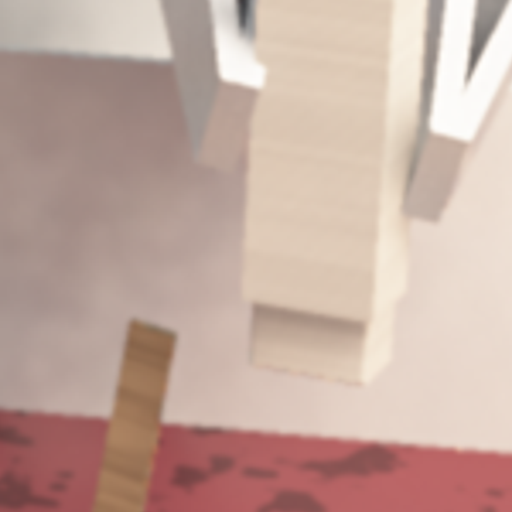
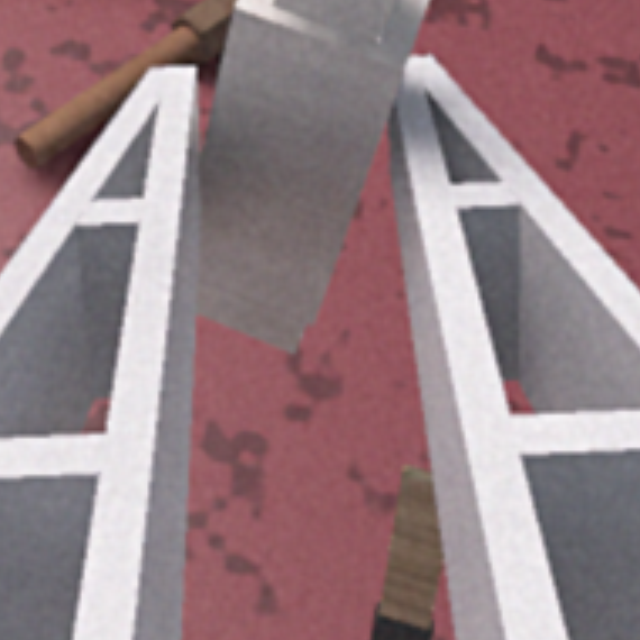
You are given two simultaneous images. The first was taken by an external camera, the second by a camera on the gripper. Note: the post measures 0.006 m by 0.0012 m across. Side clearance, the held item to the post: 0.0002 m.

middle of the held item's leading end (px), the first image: (320, 362)
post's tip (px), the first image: (153, 325)
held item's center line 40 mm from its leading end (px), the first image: (340, 26)
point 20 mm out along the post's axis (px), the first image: (183, 174)
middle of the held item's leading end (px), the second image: (248, 294)
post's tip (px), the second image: (431, 475)
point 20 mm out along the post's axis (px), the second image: (451, 365)
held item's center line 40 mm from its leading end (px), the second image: (317, 60)
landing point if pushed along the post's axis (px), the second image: (247, 331)
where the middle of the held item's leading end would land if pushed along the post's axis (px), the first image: (308, 415)
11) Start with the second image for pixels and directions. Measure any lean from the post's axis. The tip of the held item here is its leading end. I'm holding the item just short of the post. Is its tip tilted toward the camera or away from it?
Away from the camera.
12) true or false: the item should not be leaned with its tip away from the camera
true
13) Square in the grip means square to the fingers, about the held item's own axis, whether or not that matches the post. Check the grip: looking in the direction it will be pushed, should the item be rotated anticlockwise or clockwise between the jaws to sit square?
It should be rotated anticlockwise between the jaws.
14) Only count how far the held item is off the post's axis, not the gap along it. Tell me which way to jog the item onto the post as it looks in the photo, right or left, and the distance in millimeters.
Right, 21.4 millimeters
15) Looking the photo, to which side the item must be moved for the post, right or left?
Right
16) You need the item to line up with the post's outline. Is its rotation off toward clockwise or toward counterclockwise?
It's off toward clockwise.
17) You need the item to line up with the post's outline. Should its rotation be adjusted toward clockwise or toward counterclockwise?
It should be adjusted toward counterclockwise.
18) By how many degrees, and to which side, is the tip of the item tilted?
8° to the left
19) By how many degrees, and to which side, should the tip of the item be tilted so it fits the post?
8° to the right
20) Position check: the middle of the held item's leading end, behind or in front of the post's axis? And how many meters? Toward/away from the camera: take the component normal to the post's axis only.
behind, 0.0134 m
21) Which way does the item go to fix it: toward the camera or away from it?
Toward the camera, 13.4 mm.
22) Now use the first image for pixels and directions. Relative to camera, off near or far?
Near
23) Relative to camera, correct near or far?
Far
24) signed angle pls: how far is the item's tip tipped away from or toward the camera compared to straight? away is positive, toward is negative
-3°
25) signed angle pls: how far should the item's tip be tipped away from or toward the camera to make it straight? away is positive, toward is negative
+3°
